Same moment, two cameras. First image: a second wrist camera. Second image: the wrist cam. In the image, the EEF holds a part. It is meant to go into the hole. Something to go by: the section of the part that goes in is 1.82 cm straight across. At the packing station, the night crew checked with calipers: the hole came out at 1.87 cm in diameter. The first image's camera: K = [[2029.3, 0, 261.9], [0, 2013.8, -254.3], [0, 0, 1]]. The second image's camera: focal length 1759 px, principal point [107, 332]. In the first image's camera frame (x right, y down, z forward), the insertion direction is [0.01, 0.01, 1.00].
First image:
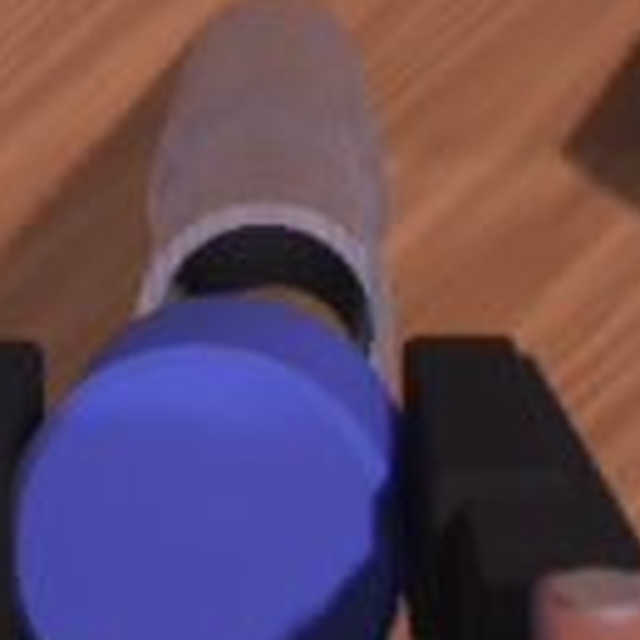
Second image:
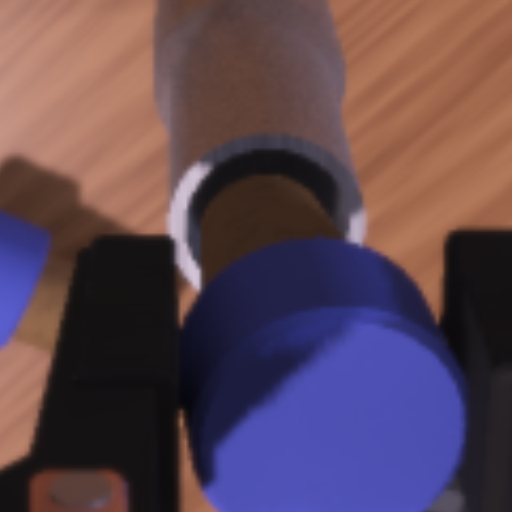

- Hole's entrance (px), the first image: [264, 331]
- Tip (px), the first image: [274, 369]
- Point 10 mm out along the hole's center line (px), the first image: [263, 366]
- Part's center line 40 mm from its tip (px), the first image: [207, 537]
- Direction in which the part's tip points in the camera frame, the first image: [0.11, 0.04, 0.99]
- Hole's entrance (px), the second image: [266, 225]
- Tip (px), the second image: [261, 232]
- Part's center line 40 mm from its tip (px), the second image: [326, 421]
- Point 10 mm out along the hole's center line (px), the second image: [271, 262]
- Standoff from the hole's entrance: 6 mm
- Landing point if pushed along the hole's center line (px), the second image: [259, 212]
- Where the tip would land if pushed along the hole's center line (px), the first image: [274, 350]

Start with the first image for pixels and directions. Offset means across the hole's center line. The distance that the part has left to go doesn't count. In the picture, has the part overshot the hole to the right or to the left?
It has overshot to the right.

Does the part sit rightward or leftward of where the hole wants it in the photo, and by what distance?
Rightward, 1 mm

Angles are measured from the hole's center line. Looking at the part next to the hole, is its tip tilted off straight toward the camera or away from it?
Its tip is tilted off away from the camera.

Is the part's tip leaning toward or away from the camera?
It's leaning away from the camera.

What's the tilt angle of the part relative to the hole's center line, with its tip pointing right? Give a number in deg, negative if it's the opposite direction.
5.8

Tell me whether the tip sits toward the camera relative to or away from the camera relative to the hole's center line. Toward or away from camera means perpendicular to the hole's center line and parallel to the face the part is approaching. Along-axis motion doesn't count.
Away

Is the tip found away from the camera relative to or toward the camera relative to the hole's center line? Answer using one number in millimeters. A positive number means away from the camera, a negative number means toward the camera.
2

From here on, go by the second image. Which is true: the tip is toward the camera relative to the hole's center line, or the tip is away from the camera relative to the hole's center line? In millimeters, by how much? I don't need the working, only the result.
Toward, 2 mm

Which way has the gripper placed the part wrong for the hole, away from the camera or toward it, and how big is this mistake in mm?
Toward the camera, 2 mm.
